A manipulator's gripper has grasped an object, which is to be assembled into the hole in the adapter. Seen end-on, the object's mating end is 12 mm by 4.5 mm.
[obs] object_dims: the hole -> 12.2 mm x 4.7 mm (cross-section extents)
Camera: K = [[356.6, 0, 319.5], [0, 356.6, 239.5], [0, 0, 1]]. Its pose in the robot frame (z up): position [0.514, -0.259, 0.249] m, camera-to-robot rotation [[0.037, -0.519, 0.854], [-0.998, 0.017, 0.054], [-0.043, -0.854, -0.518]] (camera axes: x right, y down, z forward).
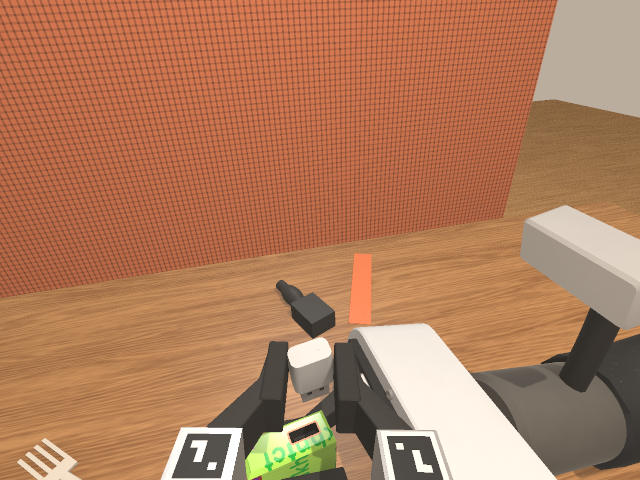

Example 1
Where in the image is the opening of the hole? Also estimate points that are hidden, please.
[303, 432]
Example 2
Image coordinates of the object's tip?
[314, 393]
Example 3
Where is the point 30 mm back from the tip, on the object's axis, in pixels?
[309, 352]
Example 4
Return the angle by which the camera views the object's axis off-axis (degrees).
28 degrees
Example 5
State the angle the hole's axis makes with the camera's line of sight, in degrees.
31 degrees
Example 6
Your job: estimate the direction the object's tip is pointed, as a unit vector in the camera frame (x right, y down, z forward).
[0.06, 0.77, 0.63]
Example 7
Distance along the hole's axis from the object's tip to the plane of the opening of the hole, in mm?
12 mm
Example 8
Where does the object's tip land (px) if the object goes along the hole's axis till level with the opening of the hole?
[315, 410]
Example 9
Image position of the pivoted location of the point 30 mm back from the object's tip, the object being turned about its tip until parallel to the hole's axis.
[313, 342]
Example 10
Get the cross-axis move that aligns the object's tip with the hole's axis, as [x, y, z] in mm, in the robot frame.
[-10.4, 4.2, 0.3]
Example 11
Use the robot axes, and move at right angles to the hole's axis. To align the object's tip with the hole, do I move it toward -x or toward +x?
-x
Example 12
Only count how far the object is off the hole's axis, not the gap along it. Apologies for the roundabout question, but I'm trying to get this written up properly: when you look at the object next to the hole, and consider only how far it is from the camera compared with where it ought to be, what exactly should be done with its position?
Move it closer to the camera
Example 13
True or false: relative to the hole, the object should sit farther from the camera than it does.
False
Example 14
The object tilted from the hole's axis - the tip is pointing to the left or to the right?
Right
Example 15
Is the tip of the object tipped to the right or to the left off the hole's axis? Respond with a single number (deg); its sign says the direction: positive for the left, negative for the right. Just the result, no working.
-3
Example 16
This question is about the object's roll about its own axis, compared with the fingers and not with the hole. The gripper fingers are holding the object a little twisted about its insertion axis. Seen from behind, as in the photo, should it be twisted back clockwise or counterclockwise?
Clockwise
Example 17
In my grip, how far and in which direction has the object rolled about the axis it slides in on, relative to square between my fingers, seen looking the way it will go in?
20° counterclockwise
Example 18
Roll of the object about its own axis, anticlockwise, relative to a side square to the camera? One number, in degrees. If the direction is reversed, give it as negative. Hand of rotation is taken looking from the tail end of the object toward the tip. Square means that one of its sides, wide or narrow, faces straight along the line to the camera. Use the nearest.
+12
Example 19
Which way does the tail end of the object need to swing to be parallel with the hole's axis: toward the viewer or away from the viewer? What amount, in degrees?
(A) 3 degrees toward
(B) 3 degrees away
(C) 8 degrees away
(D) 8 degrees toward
C
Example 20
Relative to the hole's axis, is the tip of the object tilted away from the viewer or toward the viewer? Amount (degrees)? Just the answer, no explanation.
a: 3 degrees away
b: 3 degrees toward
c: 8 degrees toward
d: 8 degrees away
d
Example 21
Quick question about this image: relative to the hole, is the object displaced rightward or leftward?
It's displaced rightward.
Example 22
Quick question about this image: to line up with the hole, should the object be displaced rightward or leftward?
It should be displaced leftward.
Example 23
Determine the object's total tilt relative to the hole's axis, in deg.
9 degrees
